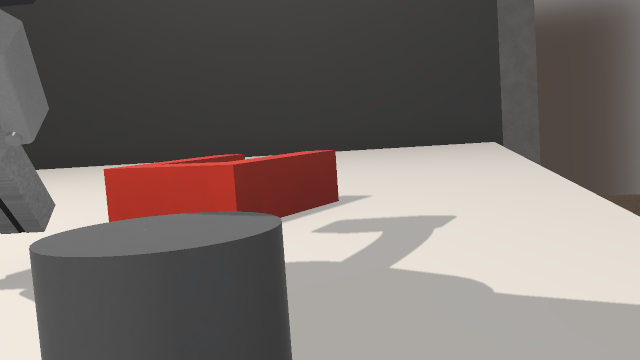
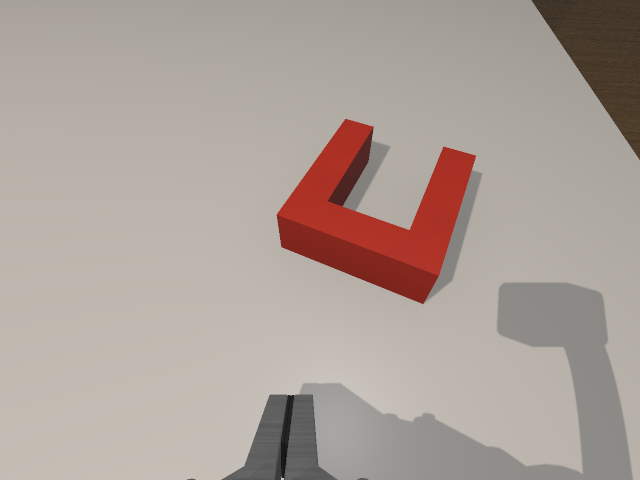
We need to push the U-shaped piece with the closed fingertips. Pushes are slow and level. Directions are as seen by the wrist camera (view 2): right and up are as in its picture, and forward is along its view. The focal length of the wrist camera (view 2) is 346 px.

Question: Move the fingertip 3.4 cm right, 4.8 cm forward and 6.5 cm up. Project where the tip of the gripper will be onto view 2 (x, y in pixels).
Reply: [363, 239]

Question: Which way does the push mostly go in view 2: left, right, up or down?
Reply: up

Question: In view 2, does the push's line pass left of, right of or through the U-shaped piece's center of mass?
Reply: Through it

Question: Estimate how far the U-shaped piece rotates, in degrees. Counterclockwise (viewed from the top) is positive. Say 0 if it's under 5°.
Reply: 0

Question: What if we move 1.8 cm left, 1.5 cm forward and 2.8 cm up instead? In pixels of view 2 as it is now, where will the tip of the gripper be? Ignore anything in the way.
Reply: [251, 326]

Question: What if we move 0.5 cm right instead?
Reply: [303, 410]

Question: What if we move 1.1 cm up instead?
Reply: [291, 380]

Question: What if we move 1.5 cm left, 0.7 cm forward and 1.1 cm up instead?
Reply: [255, 372]

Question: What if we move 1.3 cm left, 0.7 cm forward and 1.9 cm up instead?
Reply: [260, 353]
